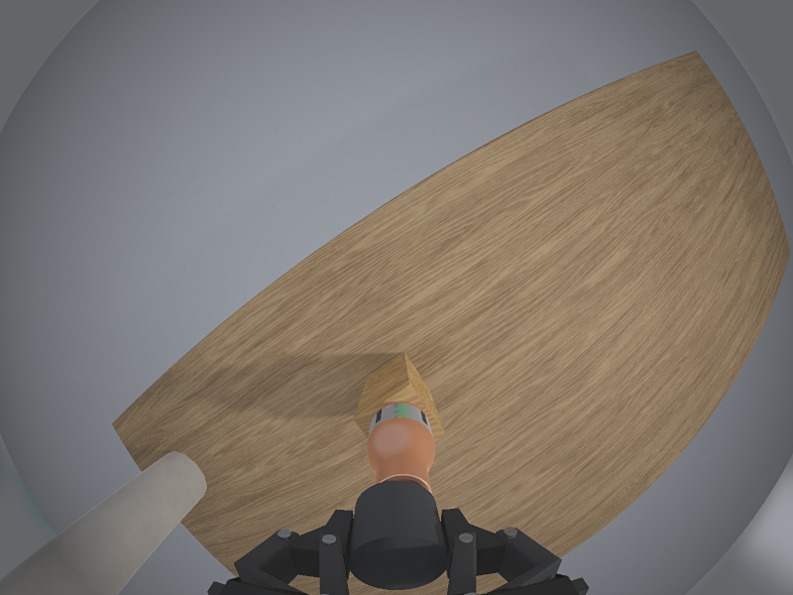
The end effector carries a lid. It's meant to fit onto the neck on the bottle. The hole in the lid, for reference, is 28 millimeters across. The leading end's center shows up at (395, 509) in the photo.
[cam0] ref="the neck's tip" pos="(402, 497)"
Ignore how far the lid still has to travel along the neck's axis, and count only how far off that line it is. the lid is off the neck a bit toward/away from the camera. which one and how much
toward, 3.2 mm

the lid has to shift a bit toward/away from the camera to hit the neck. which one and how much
away, 3.2 mm
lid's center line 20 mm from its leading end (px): (397, 544)
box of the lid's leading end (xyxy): [355, 479, 435, 535]
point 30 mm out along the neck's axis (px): (404, 543)
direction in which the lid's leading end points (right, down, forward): [-0.03, -0.06, 1.00]

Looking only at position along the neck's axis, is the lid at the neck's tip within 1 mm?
no
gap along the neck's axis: 12.9 mm
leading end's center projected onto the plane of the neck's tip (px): (395, 492)
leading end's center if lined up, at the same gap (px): (403, 515)
